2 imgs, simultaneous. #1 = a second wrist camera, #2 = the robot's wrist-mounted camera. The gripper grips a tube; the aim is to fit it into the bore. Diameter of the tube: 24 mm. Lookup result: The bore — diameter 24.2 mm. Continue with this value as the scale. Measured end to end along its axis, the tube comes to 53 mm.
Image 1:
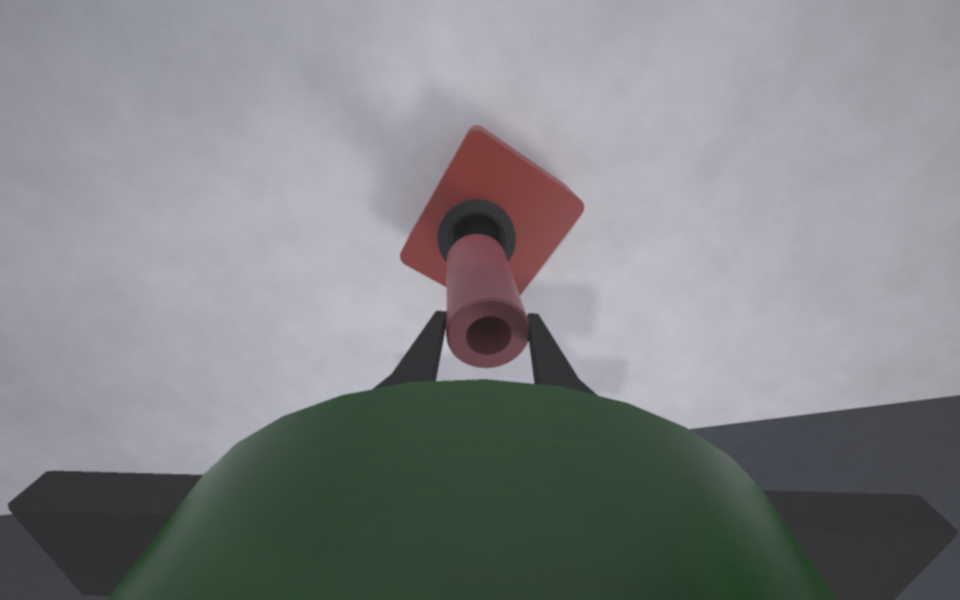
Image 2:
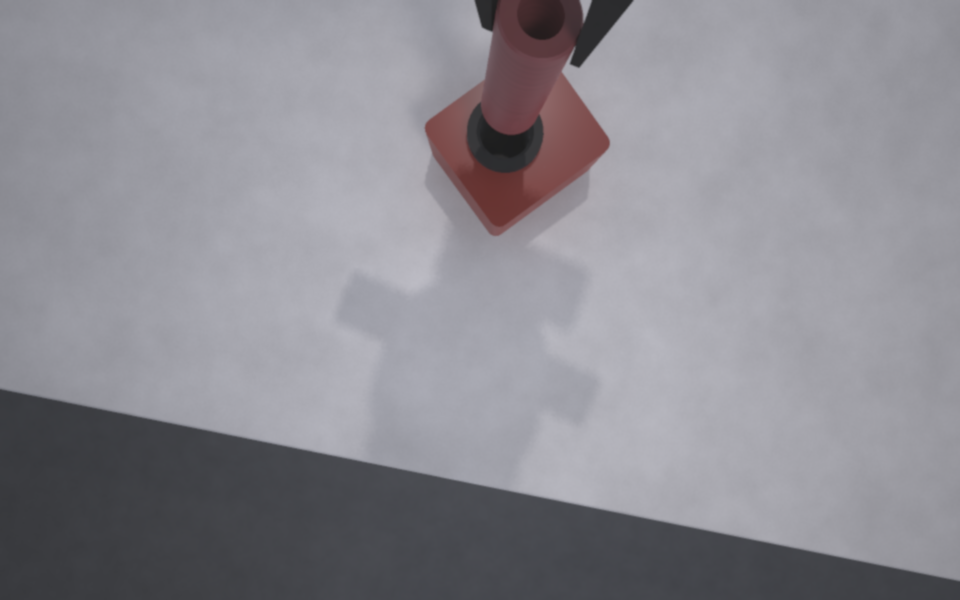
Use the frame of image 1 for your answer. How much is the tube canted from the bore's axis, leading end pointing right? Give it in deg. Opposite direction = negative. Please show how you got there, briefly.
Leading end at [476, 262]
50 mm back along its center line: [487, 329]
If it were straight, that would be at [475, 329]
The difference has a component of 12.3 px right
At about 3.46 px/mm, that's 12.3 / 3.46 = 3.6 mm
Its back end leans asin(3.6 / 50) = 4° that way, so its leading end points left
=> -4
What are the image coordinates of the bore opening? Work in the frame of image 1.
[476, 240]
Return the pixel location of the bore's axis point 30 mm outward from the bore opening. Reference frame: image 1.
[476, 265]
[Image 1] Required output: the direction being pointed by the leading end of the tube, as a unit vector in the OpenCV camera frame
[-0.09, -0.47, 0.88]
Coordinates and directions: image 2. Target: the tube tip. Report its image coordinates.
[510, 104]
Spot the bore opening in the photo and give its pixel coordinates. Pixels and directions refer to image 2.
[505, 131]
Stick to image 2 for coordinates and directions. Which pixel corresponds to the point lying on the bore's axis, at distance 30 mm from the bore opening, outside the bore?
[511, 100]
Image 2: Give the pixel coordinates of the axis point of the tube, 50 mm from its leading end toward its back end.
[538, 23]
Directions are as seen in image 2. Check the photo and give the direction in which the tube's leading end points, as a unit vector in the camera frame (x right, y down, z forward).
[-0.09, -0.05, 0.99]
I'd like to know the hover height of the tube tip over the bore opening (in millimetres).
26.7 mm
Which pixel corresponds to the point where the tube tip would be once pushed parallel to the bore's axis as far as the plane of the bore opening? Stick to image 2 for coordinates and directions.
[505, 131]
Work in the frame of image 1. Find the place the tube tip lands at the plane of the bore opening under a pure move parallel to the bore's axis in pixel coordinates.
[476, 240]
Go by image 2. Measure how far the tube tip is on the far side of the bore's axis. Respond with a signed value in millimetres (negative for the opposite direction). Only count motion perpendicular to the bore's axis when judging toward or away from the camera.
0.0
